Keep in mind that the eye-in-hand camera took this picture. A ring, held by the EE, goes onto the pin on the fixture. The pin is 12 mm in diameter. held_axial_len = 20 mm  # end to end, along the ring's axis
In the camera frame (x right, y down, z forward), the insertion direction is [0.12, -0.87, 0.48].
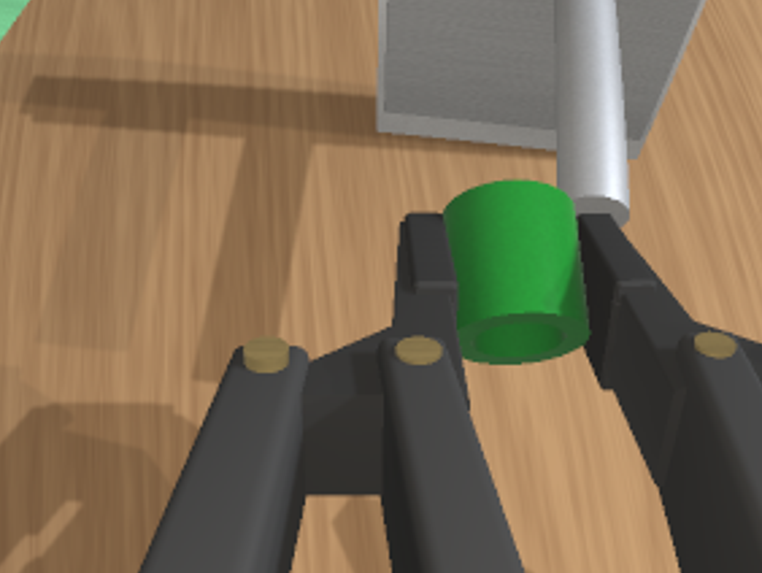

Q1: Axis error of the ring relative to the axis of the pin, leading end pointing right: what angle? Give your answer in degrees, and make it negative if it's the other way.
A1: -7
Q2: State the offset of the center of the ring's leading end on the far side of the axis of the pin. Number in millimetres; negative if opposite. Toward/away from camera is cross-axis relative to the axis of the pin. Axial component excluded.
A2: -12
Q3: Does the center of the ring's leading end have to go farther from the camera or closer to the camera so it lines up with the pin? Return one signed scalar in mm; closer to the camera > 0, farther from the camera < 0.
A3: -12
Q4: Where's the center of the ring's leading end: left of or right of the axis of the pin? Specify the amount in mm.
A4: 13 mm left
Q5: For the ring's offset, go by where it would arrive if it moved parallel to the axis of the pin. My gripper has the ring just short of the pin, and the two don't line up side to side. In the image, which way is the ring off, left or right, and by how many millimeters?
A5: Left, 13 mm
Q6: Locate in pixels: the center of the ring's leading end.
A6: (508, 213)
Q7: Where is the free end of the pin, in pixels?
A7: (593, 215)
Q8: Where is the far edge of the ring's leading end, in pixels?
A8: (510, 244)
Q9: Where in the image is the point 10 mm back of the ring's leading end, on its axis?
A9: (513, 276)
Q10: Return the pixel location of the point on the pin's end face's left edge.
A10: (556, 215)
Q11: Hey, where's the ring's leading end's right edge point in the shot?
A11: (574, 207)
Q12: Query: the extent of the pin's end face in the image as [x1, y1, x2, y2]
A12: [556, 195, 629, 234]
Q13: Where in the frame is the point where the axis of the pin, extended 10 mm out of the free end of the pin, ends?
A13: (593, 271)
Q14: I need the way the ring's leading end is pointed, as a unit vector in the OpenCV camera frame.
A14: [0.00, -0.89, 0.47]
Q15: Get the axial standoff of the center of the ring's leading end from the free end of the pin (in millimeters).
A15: 7
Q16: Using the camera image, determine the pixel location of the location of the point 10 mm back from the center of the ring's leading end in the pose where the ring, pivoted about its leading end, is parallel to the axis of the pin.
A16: (505, 275)
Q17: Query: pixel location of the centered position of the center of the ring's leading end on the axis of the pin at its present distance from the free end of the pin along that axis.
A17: (593, 255)
